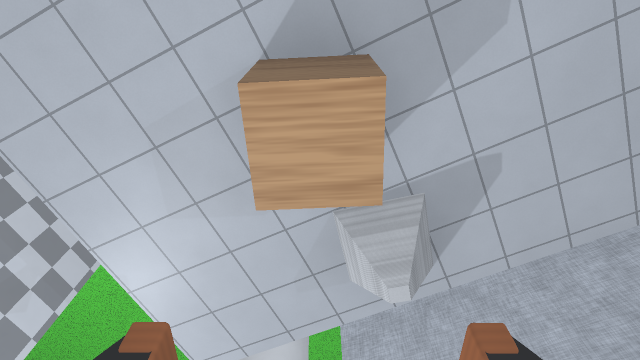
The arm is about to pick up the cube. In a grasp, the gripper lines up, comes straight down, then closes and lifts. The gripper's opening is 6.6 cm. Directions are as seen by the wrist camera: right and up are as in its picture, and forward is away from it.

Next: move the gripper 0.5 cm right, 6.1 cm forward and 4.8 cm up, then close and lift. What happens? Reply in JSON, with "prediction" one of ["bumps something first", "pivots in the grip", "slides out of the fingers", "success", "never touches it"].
{"prediction": "never touches it"}

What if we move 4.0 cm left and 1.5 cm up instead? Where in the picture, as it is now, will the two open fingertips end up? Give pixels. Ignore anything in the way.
[2, 274] and [289, 275]

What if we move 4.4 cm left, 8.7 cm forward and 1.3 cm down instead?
[153, 288] and [295, 289]

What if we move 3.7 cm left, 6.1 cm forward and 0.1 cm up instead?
[140, 271] and [308, 272]

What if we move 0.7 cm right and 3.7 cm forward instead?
[240, 293] and [441, 293]
